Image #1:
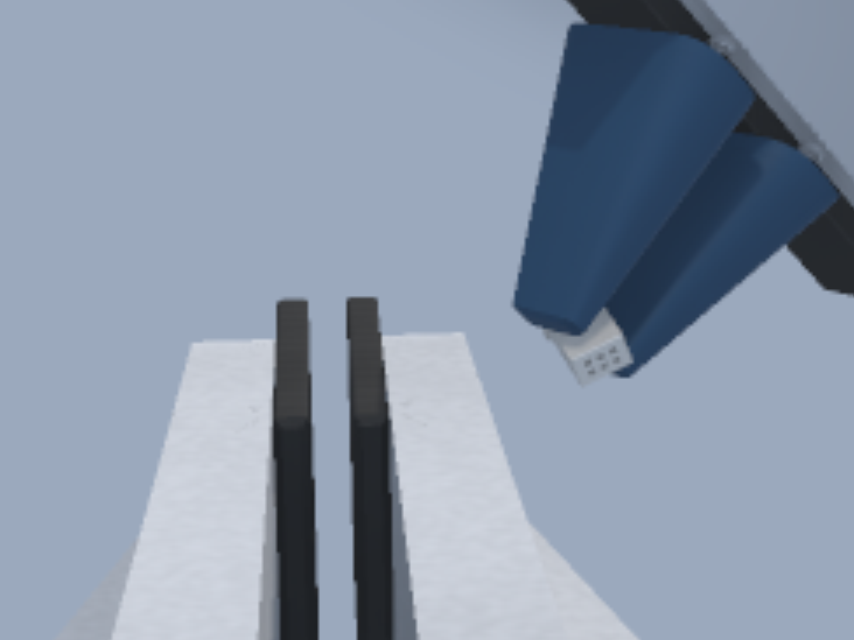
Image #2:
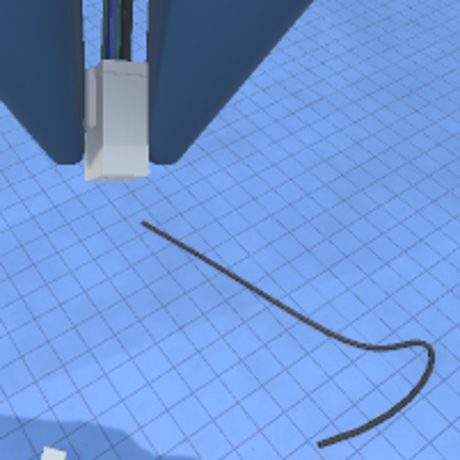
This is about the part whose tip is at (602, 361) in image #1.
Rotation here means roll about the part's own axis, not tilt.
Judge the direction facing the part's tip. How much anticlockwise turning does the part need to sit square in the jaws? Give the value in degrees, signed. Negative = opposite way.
18
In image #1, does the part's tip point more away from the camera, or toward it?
Toward
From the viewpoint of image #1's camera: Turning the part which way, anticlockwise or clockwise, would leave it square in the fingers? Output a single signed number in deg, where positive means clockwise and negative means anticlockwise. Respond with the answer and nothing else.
-18
